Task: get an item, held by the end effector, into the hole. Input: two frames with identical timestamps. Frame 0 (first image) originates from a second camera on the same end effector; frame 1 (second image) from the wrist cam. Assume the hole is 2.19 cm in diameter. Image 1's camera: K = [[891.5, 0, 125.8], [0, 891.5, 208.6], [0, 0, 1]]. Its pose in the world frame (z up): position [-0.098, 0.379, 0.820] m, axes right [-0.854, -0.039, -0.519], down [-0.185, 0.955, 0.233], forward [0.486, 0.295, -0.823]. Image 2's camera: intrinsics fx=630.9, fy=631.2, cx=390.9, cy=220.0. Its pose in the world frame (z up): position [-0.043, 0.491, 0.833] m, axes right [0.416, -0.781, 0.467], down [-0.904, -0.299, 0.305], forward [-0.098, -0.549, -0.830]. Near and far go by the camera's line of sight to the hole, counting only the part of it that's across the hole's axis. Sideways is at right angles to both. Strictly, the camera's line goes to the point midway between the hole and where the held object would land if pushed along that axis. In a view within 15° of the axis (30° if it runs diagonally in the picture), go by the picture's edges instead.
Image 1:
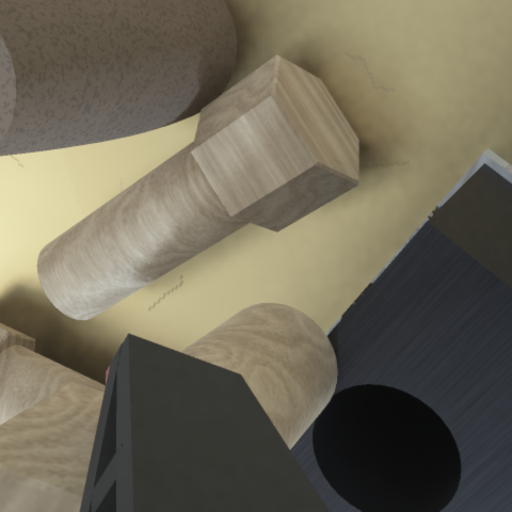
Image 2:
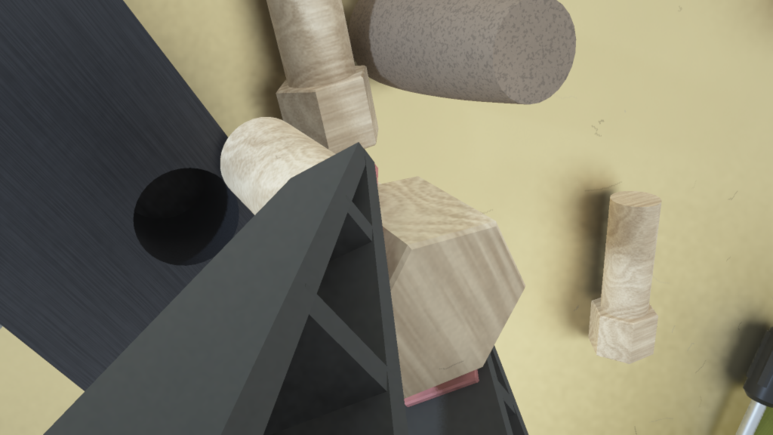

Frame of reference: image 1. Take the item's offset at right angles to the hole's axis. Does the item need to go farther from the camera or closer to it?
Farther from the camera, by 0.9 mm.
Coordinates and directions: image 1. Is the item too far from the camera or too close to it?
Too close to the camera, by 0.9 mm.
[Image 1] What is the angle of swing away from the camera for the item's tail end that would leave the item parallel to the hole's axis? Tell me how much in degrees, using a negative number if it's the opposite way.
6
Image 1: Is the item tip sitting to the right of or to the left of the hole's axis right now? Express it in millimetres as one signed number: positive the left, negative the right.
20.2
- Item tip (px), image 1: [275, 364]
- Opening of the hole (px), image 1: [383, 453]
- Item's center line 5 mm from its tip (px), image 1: [264, 374]
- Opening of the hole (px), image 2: [188, 217]
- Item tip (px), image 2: [263, 160]
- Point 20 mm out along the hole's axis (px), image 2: [209, 250]
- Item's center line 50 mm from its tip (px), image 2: [379, 255]
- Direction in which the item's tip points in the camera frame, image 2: [-0.52, -0.37, 0.77]
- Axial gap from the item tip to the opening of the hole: 1.2 mm
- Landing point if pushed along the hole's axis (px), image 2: [262, 159]
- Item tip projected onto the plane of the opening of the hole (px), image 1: [278, 361]
